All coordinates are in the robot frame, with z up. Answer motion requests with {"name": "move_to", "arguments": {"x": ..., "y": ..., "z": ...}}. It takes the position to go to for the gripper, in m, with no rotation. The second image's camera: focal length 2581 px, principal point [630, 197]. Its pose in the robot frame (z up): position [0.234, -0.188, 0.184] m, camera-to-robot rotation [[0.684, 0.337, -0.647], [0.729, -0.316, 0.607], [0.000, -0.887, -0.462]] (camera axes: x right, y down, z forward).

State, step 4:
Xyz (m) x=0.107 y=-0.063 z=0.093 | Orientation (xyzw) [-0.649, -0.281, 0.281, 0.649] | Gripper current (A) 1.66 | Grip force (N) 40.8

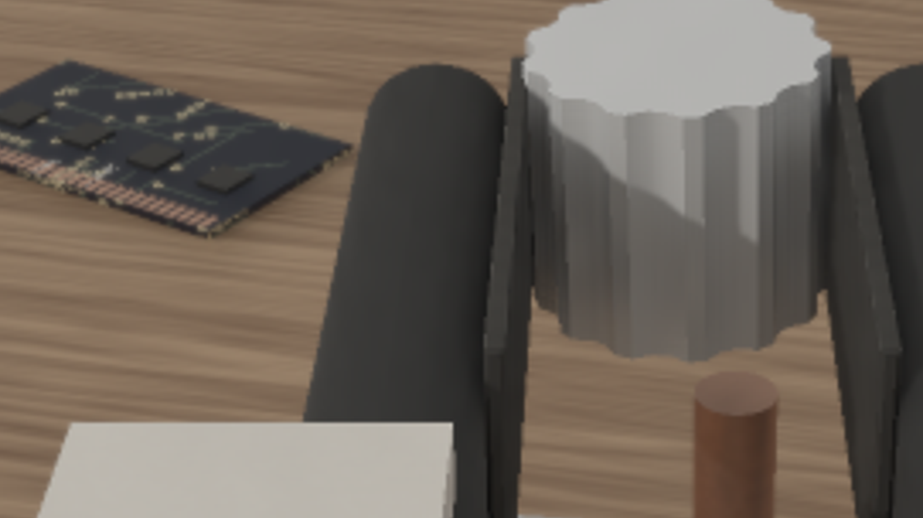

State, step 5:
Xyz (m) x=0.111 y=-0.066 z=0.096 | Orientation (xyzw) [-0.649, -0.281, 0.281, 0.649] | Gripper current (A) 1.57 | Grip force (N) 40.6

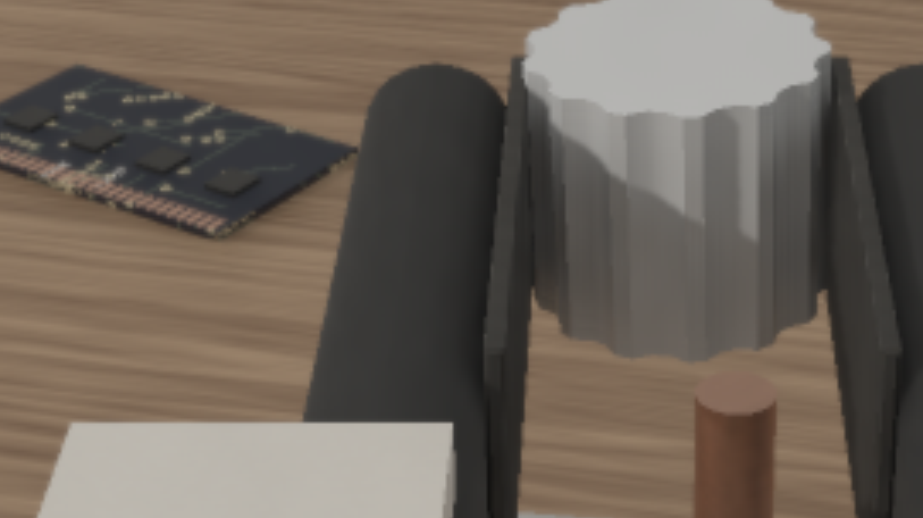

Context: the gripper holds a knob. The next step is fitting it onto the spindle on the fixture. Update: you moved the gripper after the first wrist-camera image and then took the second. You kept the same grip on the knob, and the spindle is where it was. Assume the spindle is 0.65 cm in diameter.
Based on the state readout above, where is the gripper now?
x=0.111 y=-0.066 z=0.096
